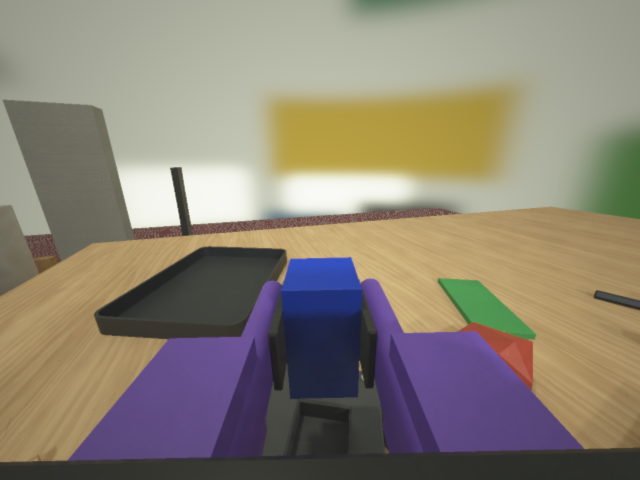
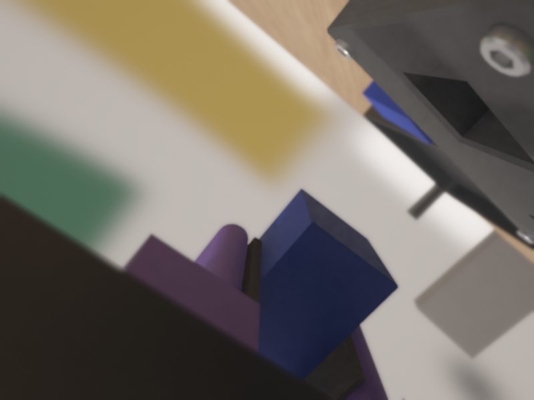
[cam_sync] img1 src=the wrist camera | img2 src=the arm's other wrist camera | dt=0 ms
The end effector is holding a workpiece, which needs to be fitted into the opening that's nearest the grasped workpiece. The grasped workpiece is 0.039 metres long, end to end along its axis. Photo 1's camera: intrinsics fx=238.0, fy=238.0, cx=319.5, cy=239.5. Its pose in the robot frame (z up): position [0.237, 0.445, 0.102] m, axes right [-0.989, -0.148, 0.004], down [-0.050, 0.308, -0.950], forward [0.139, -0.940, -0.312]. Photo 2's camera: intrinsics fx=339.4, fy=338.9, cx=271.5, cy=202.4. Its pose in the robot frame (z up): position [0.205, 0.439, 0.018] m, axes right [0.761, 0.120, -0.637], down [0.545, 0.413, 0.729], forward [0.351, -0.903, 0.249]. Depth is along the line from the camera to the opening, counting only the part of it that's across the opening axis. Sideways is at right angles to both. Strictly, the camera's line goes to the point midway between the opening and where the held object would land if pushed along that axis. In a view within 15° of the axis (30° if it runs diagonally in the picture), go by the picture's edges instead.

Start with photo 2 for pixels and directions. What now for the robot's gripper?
Twist the workpiece 9 degrees clockwise, as seen from its rear end. Shift the workpiece 0.8 mm right and 0.5 mm farther from the camera. Then push it straight in.
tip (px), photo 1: (323, 370)
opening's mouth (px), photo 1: (320, 430)
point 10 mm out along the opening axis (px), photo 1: (320, 412)
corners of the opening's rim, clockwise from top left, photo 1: (299, 399), (349, 407), (347, 470), (284, 458)
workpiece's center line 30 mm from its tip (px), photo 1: (321, 297)
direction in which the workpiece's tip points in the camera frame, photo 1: [0.02, 0.95, 0.32]
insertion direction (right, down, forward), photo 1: [0.00, 0.95, 0.31]
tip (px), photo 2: (345, 231)
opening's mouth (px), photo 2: (461, 118)
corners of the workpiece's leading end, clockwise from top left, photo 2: (301, 187), (368, 238), (399, 286), (312, 221)
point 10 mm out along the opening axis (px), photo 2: (422, 158)
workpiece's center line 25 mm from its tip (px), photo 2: (272, 310)
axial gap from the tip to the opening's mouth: 31.1 mm
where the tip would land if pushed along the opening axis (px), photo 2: (458, 115)
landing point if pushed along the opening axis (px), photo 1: (322, 430)
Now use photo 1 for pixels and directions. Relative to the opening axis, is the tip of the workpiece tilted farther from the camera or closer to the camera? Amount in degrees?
0 degrees
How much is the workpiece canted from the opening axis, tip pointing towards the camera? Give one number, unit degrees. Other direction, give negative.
0
